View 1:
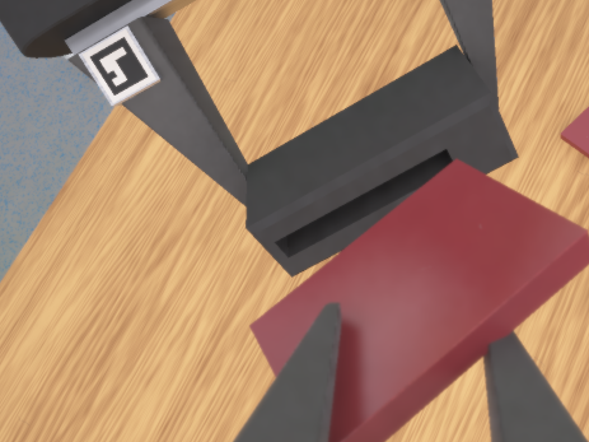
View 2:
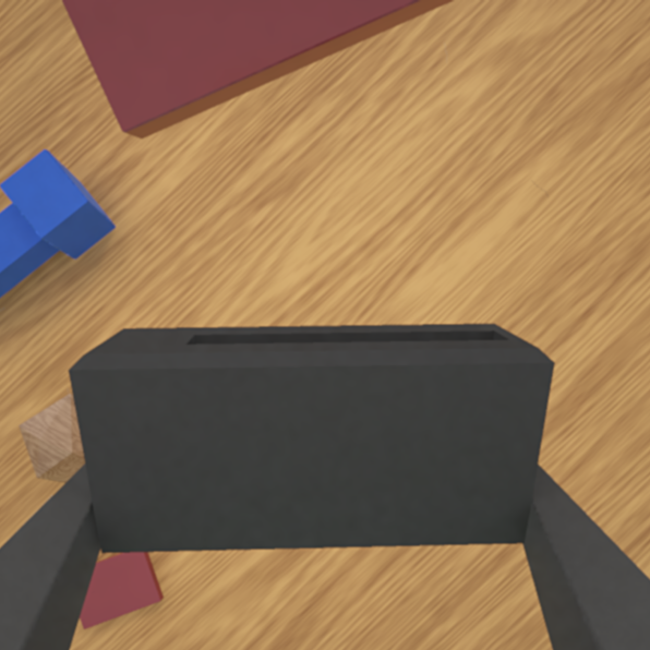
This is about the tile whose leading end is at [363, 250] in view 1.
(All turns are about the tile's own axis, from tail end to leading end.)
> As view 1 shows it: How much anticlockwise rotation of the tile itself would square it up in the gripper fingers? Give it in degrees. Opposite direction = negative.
-29
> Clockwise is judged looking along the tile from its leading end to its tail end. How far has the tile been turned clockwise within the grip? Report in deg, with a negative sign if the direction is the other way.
29
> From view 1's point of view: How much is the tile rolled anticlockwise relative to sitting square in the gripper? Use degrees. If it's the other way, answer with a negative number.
29
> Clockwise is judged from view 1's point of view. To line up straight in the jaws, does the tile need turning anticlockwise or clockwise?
Clockwise
